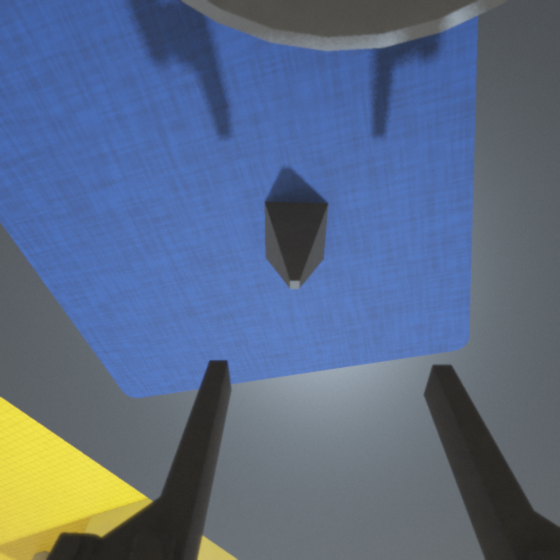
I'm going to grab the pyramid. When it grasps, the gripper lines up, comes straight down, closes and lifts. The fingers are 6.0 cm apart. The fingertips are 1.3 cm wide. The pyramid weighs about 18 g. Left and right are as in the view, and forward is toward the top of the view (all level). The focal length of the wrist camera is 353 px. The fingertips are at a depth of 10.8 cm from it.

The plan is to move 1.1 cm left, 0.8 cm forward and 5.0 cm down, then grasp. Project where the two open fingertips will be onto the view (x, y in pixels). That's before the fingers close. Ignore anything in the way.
(222, 271) and (368, 272)

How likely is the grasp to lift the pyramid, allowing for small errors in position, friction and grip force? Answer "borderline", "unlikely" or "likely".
likely
